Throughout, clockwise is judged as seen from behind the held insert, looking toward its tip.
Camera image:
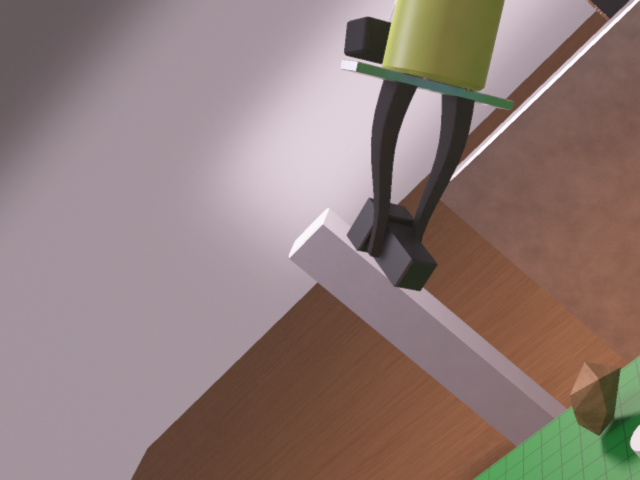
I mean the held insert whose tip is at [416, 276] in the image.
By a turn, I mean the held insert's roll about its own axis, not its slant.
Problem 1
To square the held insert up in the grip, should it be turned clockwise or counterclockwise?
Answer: clockwise
